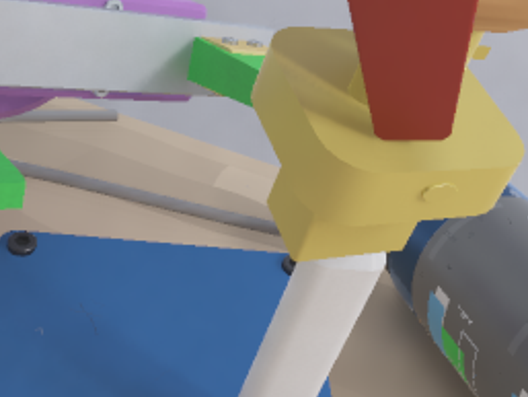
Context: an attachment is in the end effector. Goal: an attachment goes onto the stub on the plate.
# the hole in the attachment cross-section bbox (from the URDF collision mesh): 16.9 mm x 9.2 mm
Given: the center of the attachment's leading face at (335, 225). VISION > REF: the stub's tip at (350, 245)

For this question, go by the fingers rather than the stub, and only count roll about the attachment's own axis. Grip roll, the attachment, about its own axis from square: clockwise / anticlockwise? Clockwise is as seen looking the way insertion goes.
Anticlockwise
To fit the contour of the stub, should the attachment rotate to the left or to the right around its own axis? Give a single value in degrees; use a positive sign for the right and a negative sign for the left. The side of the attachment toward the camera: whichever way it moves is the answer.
-14
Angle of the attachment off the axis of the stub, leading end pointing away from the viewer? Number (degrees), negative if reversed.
-1
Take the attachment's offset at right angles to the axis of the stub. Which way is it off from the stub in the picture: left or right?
Left
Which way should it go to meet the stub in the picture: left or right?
Right
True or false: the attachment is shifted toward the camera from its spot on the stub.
True
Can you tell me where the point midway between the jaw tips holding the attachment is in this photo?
(412, 91)
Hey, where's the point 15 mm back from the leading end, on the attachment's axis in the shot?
(366, 162)
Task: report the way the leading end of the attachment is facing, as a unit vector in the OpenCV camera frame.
[-0.38, 0.77, 0.51]
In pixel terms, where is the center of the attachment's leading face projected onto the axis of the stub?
(362, 218)
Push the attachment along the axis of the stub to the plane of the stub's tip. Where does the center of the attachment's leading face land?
(322, 252)
